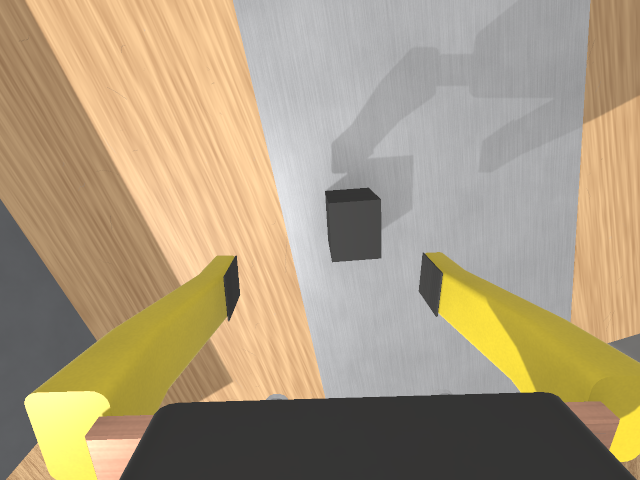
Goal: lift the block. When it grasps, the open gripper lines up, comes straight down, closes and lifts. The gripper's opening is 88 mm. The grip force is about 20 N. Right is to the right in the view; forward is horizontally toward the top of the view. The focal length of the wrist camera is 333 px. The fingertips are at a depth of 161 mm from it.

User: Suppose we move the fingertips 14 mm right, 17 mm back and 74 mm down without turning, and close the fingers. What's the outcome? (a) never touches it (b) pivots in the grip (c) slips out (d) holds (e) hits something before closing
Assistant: d

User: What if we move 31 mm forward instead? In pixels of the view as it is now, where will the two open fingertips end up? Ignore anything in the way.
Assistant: [233, 211] and [426, 209]

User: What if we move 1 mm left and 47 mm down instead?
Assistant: [251, 243] and [394, 241]

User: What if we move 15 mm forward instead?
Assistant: [236, 245] and [423, 242]

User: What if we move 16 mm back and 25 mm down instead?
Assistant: [249, 282] and [403, 280]
